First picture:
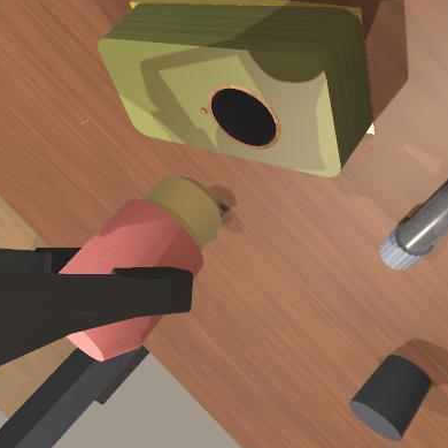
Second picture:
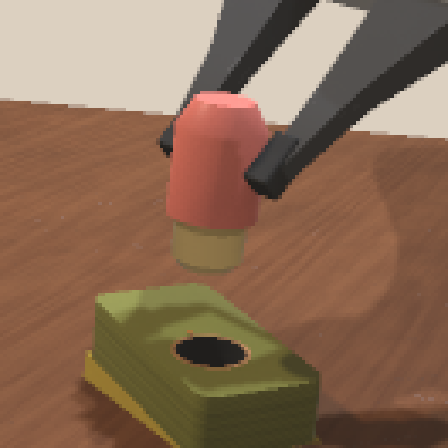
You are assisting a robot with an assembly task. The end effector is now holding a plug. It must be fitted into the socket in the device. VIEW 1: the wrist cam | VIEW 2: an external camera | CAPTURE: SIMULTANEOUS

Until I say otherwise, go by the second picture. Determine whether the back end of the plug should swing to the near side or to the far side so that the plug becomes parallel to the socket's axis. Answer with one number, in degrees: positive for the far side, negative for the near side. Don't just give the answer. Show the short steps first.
If it were straight, the plug would be seen about 69° from end-on
It's seen about 71° from end-on
Its back end leans 71 - 69 = 2° to the far side, so its leading end points to the near side
=> -2

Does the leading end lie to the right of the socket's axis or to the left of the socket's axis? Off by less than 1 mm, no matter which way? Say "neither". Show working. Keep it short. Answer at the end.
Leading end at (205, 266), socket at (211, 351)
Gap along the axis ≈ 24.5 mm
Pushed straight in, it lands at (197, 354)
Its miss has a component of 13.1 px left
Scale that way ≈ 3.86 px/mm
Offset = 13.1 / 3.86 = 3.4 mm
=> left

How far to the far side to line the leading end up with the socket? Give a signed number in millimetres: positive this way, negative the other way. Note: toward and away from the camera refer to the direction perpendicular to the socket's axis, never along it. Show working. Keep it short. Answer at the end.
The second picture: leading end at (205, 266), socket at (211, 351)
The first picture: leading end at (195, 197), socket at (242, 118)
Let g be the gap along the axis, d the offset away from the second picture's camera, and s the offset to the right in the second picture
s ≈ -3.4 mm
In the second picture it looks 21.3 mm out along the axis: 0.91 g + 0.41 d = 21.3
In the first picture it looks 3.2 mm across the axis (right is positive): -0.98 d - 0.19 s = 3.2
Solving: g = 24.6 mm, d = -2.6 mm
=> +2.6
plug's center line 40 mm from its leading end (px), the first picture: (88, 321)
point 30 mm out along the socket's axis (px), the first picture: (176, 200)
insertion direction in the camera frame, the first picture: [0.61, -0.69, 0.39]
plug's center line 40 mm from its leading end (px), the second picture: (224, 115)
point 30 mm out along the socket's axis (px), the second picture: (221, 244)
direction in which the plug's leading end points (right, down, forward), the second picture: [-0.12, 0.96, 0.25]
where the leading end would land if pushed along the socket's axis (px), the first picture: (248, 130)
